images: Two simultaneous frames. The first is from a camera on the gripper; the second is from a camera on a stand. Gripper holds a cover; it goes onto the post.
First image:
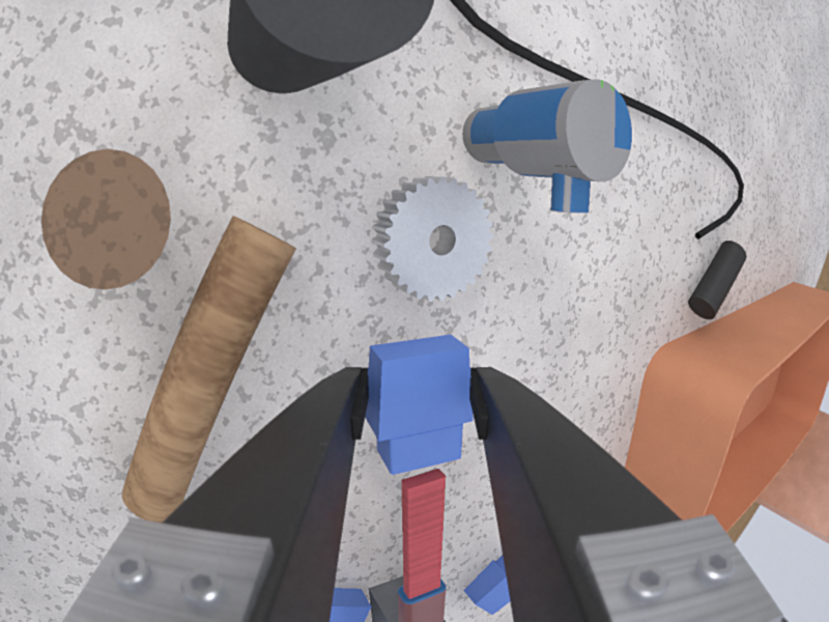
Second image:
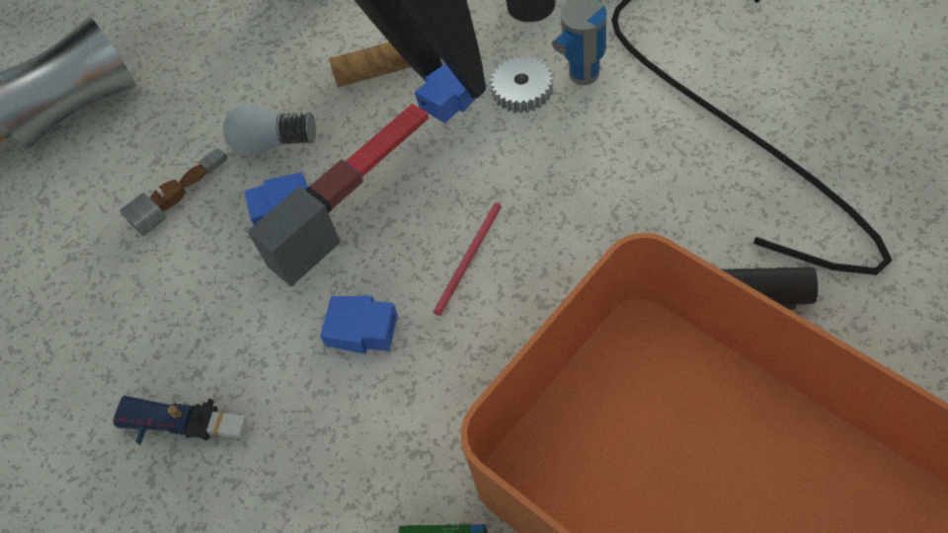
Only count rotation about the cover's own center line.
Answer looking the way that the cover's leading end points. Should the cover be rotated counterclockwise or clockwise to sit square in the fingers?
Clockwise

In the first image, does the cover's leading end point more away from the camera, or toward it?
Away

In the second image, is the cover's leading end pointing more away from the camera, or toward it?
Toward

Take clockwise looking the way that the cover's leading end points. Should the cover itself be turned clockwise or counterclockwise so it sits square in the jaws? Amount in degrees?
21.3° clockwise

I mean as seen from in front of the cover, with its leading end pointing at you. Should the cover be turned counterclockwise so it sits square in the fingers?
Yes

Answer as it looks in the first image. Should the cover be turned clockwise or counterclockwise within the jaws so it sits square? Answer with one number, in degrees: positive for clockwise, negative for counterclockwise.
21.3
